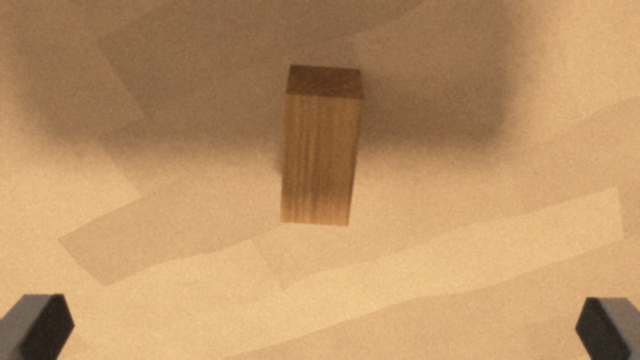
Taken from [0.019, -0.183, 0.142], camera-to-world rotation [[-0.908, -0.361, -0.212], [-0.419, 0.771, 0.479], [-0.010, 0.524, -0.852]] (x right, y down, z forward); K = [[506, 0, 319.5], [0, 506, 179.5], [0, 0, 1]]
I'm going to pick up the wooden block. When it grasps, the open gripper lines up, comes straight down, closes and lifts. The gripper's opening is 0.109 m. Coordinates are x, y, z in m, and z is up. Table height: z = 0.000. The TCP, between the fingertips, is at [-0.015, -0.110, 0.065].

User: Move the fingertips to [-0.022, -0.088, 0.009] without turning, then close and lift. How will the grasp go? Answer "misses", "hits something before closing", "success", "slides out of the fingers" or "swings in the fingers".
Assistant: misses

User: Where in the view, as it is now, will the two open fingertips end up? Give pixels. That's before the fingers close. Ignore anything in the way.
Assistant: [150, 232] and [479, 234]

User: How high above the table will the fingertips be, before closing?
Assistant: 0.009 m

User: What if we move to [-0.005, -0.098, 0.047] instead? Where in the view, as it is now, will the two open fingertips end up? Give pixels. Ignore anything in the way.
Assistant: [51, 273] and [485, 275]

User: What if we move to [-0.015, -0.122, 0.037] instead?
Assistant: [126, 195] and [565, 197]

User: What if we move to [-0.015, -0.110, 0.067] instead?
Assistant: [65, 317] and [584, 320]

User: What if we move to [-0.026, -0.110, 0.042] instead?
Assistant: [148, 256] and [574, 259]

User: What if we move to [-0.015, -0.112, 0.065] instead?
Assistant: [73, 300] and [588, 303]
